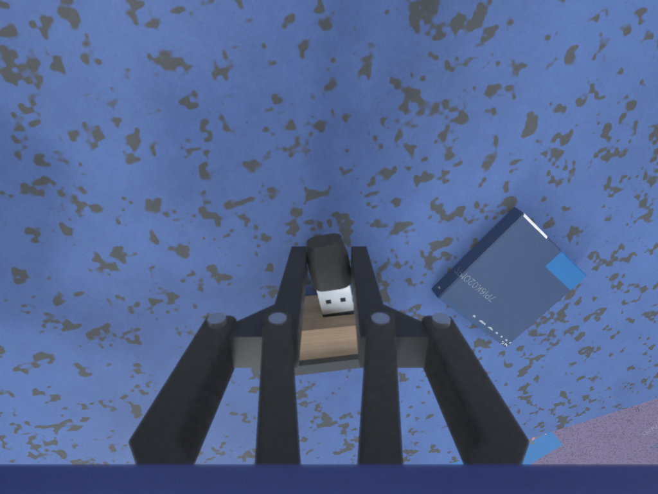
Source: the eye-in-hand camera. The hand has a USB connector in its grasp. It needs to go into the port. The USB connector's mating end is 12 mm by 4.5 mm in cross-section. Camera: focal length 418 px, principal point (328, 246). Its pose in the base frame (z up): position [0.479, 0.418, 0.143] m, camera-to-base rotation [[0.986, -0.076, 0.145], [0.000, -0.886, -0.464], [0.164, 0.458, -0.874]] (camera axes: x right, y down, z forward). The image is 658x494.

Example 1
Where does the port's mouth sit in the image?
(338, 311)

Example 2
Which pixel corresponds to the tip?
(338, 309)

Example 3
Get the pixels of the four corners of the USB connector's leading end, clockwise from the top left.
(322, 307), (353, 303), (354, 310), (322, 315)

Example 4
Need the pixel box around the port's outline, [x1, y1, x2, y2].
[320, 306, 355, 317]

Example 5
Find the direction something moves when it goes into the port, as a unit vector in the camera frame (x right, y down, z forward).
[0.00, 0.89, 0.46]

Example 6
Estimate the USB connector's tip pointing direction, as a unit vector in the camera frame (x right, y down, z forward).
[0.17, 0.85, 0.49]

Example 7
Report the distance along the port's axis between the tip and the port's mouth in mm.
1.2 mm

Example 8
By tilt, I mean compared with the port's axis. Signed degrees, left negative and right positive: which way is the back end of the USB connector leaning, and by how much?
-10°

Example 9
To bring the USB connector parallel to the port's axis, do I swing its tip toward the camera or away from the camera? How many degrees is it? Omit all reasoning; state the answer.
toward, 3°

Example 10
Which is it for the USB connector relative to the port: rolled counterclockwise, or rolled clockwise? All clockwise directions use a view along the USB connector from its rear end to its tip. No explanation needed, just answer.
clockwise

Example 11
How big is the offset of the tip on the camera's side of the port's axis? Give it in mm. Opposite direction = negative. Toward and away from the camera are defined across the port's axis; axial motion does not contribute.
0.0

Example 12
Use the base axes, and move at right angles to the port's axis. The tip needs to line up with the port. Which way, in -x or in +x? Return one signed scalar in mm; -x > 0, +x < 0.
0.0

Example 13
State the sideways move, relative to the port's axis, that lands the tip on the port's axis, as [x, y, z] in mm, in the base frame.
[0.0, 0.0, 0.0]

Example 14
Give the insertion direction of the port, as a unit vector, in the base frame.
[0.00, -1.00, 0.00]
